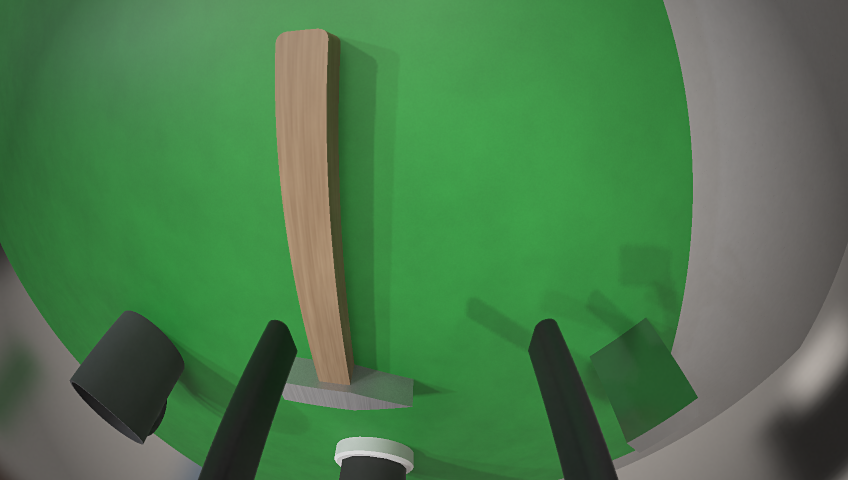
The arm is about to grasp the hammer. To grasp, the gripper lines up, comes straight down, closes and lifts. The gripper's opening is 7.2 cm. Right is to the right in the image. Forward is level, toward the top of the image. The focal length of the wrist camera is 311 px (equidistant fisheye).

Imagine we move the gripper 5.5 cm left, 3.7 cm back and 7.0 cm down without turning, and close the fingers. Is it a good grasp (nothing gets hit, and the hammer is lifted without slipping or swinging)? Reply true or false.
false

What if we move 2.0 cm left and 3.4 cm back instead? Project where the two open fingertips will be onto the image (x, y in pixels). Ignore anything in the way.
[271, 390] and [455, 401]

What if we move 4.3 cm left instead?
[191, 324] and [385, 340]
